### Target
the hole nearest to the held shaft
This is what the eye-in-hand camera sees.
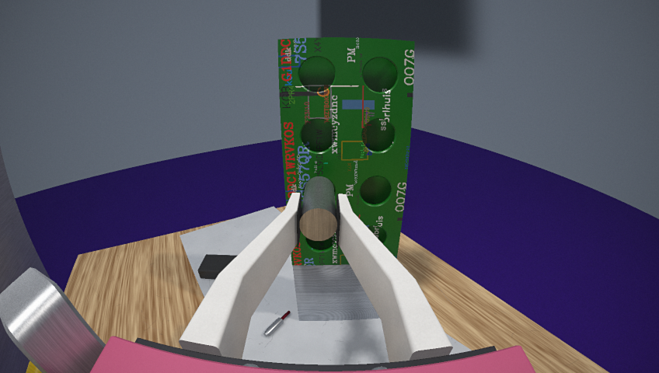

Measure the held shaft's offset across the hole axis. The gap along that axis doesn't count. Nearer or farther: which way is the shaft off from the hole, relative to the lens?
Nearer

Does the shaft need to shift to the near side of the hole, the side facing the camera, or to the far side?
far

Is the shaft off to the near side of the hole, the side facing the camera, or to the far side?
near
